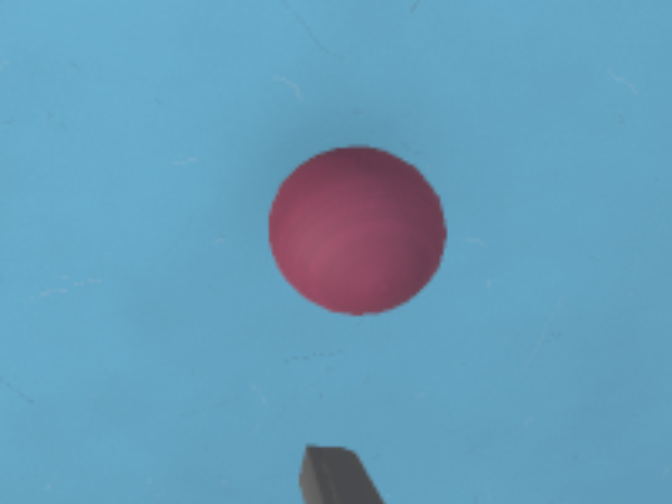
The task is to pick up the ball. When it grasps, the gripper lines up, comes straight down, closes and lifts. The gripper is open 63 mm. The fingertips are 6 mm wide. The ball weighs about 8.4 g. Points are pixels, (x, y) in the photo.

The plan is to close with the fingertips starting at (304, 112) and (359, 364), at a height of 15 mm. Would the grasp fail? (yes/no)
no
